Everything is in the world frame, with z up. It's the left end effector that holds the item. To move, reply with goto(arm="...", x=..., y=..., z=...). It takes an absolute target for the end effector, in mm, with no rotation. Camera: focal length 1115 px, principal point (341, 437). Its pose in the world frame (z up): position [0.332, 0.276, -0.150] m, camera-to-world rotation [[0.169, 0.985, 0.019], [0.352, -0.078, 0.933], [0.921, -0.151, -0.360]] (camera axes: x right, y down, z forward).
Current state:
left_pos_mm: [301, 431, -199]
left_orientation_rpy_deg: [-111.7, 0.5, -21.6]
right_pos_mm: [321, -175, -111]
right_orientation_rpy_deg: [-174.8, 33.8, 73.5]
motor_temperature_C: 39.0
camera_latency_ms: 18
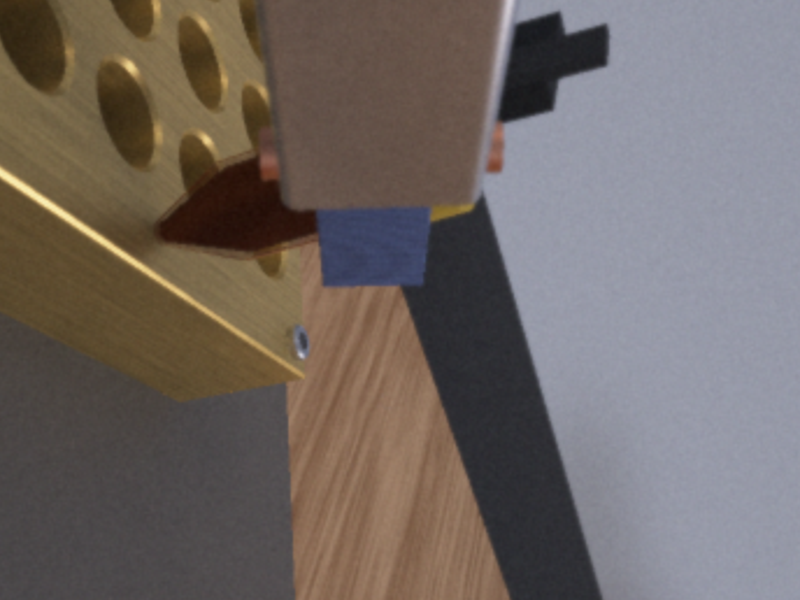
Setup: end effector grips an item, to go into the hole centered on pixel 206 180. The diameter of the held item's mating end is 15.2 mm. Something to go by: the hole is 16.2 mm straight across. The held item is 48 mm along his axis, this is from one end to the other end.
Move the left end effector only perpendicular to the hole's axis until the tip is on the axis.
goto(arm="left", x=290, y=451, z=-199)
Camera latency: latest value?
18 ms
